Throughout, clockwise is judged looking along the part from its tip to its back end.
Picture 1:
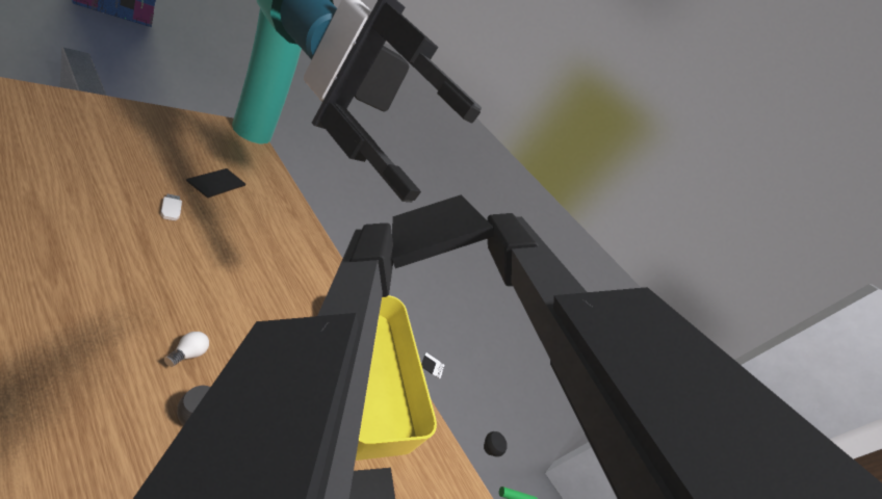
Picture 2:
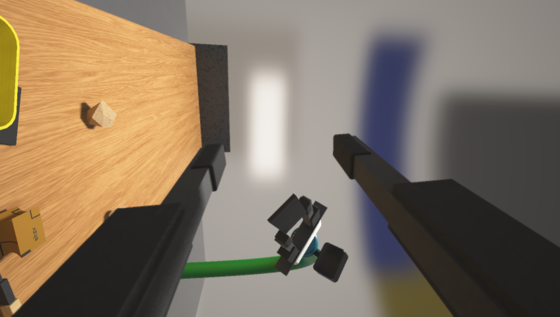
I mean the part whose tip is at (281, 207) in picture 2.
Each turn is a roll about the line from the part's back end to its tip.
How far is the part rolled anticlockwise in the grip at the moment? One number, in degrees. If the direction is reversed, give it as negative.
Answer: -13
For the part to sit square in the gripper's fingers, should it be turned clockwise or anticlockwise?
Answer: Anticlockwise
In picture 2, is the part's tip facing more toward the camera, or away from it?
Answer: Toward
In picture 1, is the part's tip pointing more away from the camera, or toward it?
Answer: Away
